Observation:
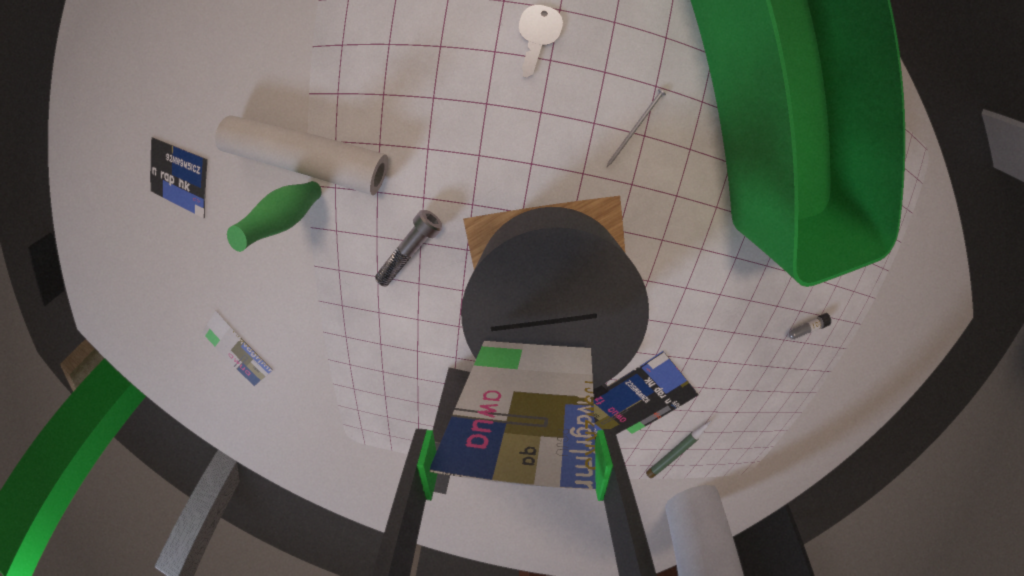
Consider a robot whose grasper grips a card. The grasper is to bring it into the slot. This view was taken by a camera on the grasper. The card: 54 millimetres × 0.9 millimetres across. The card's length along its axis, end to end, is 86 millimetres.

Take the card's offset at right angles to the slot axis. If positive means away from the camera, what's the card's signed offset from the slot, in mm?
+7 mm
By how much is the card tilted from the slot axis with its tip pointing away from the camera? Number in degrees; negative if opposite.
-1
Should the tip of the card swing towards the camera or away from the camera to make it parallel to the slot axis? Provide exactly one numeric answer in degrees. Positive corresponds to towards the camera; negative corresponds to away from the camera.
-1
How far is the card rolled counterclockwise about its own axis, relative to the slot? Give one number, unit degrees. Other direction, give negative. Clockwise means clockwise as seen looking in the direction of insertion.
-10
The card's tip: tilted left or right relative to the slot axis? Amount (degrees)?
Right, 5 degrees
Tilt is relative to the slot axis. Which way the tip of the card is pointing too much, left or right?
It points too much to the right.
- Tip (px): [536, 345]
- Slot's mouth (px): [543, 322]
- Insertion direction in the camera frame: [0.07, -0.37, 0.93]
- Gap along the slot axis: 11 mm
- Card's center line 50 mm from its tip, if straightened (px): [535, 410]
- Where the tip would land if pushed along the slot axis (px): [537, 335]
